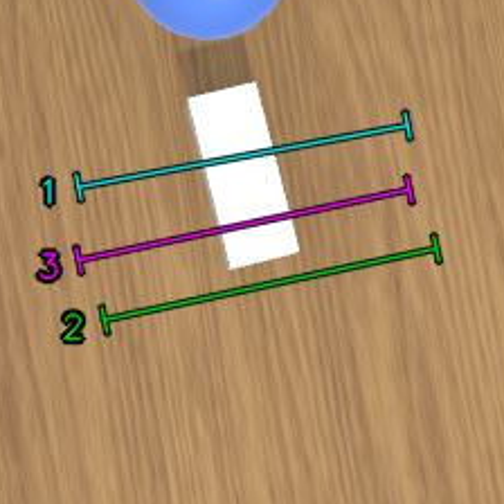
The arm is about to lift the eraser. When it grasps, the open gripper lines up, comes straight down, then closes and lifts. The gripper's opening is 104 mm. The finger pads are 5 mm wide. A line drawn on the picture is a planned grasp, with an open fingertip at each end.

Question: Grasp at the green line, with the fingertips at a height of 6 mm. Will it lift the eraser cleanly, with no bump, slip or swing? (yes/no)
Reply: no
